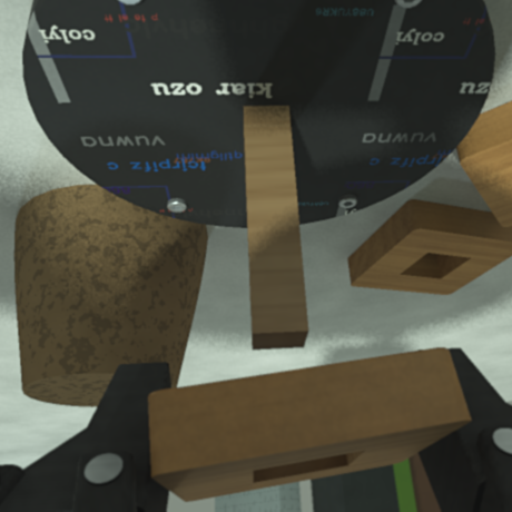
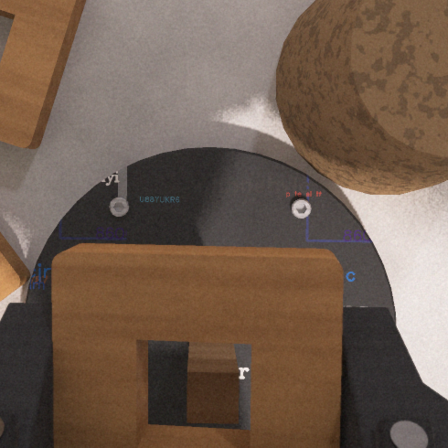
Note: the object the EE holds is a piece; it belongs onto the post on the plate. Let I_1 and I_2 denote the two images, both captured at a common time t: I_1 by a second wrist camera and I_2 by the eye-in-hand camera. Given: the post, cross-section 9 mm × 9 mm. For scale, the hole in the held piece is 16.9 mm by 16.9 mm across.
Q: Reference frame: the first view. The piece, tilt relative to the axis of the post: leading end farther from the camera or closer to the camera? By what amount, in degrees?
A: farther, 1.2°
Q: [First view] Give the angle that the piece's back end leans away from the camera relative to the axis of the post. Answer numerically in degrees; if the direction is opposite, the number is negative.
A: -1.2
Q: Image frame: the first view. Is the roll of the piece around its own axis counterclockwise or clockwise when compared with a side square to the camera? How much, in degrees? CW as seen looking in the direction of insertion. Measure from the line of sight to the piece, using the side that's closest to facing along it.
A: clockwise, 6.1°
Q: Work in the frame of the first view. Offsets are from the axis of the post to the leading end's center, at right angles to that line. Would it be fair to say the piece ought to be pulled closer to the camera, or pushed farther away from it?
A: pulled
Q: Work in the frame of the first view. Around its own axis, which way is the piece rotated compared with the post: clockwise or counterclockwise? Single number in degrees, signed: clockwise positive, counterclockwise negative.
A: 0.0
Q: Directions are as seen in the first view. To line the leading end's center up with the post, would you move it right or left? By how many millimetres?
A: left, 1.8 mm
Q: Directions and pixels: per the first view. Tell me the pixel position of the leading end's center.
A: (294, 403)
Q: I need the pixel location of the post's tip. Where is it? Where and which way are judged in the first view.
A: (279, 340)
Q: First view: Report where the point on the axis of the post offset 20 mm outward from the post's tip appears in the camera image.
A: (287, 470)
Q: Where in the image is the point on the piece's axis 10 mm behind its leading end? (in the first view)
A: (305, 466)
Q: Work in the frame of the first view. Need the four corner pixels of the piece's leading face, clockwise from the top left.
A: (145, 391), (452, 344), (387, 411), (181, 446)
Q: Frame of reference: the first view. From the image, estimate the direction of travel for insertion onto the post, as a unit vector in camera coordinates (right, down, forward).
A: [-0.07, -0.88, 0.46]
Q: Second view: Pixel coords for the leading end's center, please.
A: (199, 376)
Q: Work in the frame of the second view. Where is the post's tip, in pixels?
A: (212, 397)
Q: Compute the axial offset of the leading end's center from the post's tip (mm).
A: 9.0 mm
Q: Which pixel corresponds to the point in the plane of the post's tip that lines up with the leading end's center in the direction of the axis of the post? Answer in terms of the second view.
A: (199, 360)
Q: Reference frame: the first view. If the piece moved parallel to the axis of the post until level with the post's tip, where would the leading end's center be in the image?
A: (290, 351)
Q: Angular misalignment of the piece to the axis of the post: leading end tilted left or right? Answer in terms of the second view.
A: right
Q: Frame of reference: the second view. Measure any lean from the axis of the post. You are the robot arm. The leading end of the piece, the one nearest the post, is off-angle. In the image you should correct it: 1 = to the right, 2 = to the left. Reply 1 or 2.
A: 2
